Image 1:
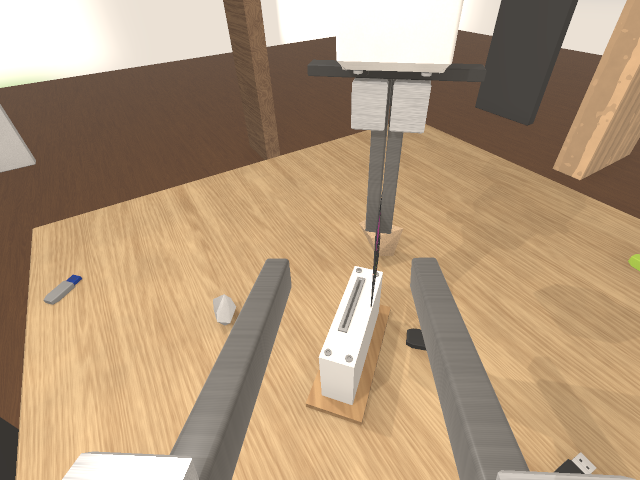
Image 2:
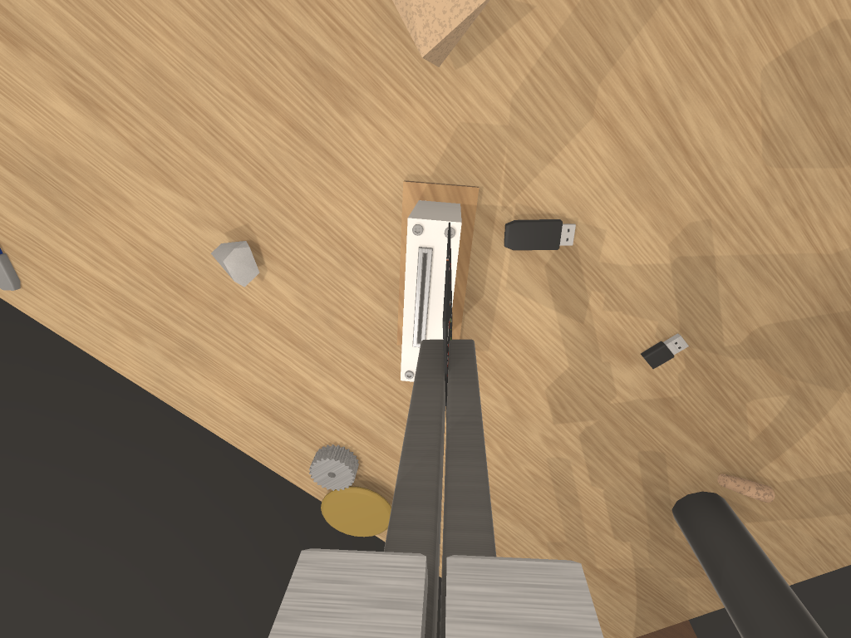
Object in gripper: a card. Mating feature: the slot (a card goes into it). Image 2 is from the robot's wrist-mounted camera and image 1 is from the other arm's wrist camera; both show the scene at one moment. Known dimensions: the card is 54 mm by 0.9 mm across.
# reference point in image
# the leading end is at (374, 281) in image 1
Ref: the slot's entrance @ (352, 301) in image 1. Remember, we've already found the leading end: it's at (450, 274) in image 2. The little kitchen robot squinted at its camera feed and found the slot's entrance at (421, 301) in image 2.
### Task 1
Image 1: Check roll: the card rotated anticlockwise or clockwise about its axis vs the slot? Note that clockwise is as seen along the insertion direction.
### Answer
anticlockwise
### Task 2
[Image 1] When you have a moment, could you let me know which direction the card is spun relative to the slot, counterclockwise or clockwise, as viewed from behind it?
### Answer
Counterclockwise
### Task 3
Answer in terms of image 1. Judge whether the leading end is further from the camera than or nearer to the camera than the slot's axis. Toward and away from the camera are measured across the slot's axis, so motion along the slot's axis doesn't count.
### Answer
further
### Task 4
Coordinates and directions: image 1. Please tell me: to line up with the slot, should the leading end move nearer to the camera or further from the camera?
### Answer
nearer
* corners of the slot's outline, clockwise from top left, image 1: (359, 279), (361, 279), (344, 327), (342, 326)
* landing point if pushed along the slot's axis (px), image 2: (450, 268)
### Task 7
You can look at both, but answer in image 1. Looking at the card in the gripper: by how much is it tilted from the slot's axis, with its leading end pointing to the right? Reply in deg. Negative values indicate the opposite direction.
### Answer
0.7
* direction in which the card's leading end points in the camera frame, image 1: [0.05, 0.69, 0.72]
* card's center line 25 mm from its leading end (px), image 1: (376, 262)
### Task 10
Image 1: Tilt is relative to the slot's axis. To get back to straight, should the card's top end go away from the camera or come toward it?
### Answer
Away
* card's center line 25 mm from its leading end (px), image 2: (449, 298)
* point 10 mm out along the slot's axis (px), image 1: (352, 294)
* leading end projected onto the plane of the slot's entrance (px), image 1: (374, 288)
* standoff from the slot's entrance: 9.3 mm
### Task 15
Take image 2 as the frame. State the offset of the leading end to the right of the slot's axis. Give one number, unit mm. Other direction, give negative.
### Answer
13.3
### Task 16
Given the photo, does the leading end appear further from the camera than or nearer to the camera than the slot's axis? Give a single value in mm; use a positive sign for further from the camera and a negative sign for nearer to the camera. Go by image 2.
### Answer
-21.2
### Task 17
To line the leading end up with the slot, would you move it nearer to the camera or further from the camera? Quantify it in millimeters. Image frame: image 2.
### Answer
21.2 mm further
